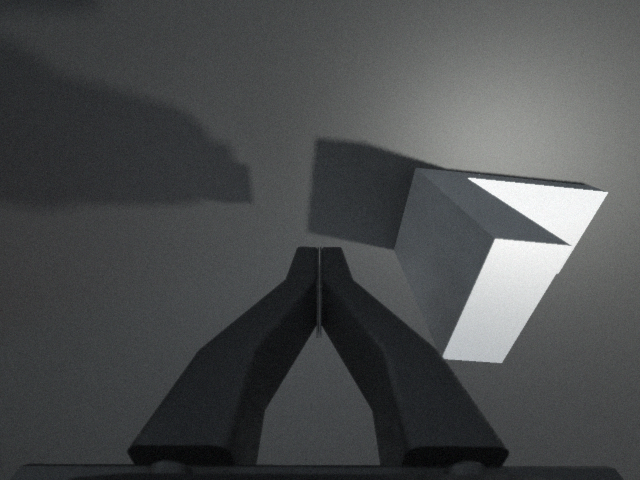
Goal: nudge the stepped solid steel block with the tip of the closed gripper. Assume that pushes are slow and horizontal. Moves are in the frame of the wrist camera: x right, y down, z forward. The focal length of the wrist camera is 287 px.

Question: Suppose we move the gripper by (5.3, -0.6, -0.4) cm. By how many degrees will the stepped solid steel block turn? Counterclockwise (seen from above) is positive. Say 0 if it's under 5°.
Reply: -9
